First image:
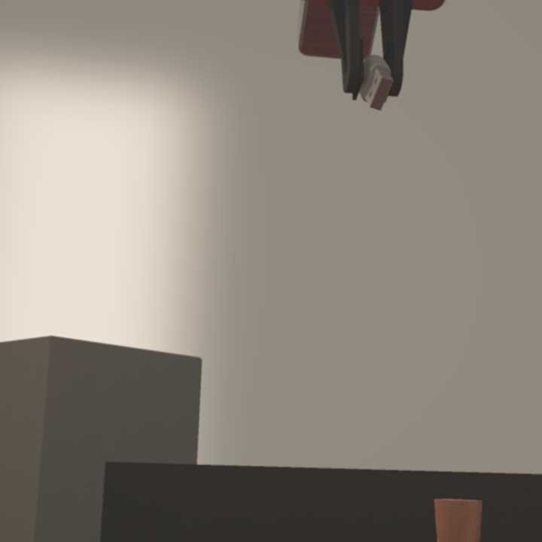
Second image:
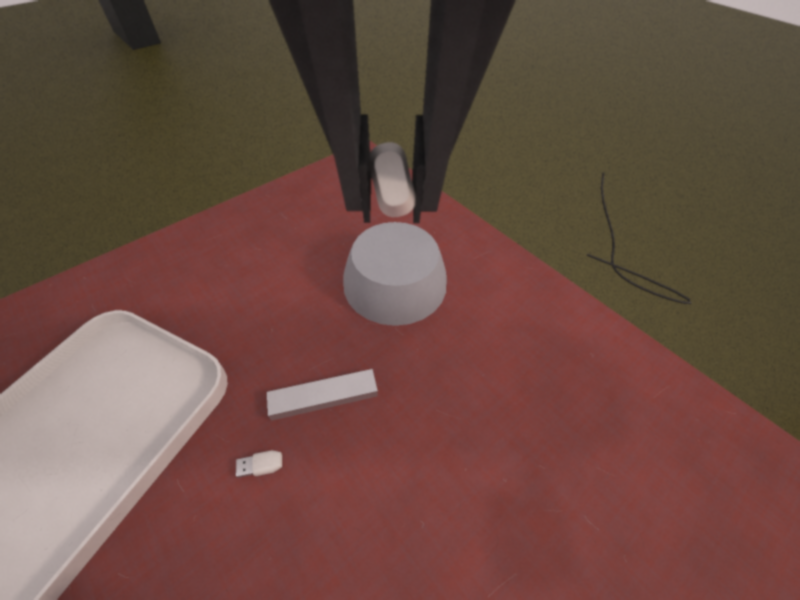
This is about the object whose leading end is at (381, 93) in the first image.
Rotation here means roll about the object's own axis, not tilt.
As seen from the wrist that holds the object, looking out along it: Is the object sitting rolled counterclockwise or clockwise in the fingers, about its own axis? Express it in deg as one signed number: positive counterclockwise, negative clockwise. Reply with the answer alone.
14
